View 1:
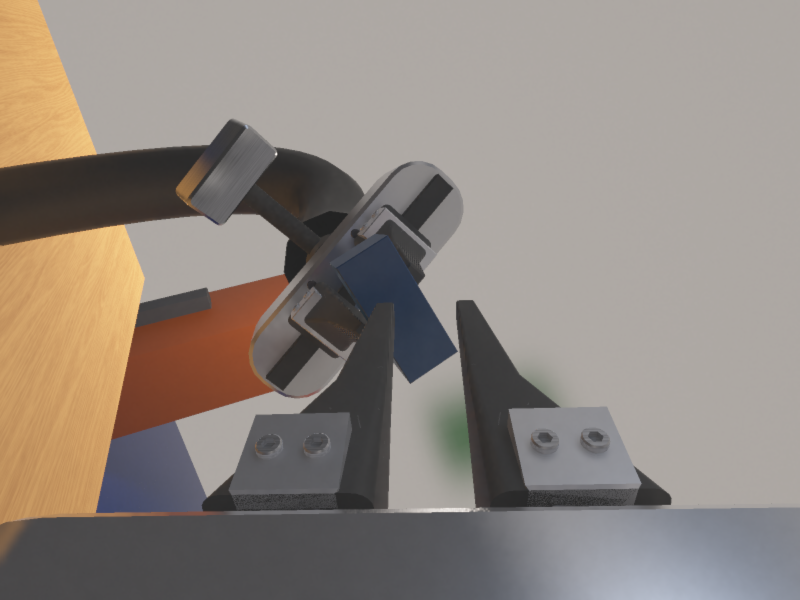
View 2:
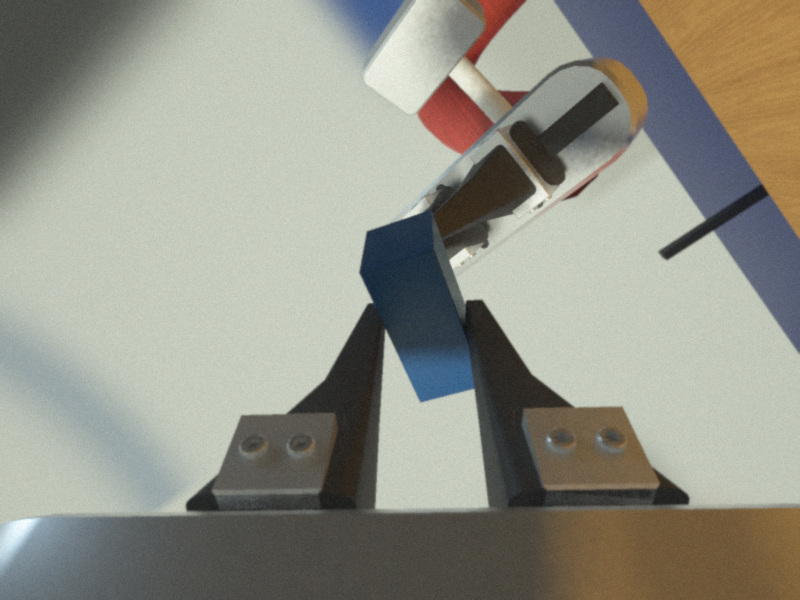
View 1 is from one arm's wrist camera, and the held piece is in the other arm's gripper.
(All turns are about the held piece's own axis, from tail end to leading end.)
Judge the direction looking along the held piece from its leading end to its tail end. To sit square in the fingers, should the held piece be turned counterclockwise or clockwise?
counterclockwise

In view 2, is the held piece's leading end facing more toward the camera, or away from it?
away

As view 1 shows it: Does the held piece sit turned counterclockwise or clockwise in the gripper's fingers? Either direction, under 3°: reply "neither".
clockwise

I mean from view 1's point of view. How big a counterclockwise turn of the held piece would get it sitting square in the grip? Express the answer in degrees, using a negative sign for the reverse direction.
+17

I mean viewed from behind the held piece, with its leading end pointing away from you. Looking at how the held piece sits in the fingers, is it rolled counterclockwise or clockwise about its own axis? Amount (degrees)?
counterclockwise, 17°
